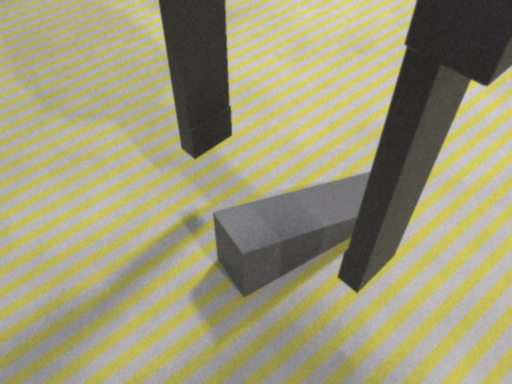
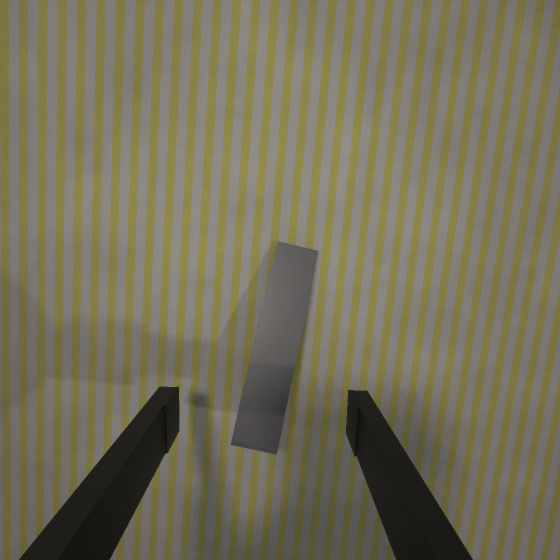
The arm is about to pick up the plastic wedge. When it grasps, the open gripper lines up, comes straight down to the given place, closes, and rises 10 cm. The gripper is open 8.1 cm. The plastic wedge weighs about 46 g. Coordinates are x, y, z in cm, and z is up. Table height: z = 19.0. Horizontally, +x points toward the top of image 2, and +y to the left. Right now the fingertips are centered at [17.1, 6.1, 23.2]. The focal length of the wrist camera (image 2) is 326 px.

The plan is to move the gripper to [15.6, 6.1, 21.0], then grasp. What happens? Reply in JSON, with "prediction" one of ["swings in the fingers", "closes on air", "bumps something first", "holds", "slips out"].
{"prediction": "holds"}

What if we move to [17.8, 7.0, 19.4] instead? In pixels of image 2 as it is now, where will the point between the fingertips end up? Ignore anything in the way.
[251, 365]

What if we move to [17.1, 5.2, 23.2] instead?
[283, 410]
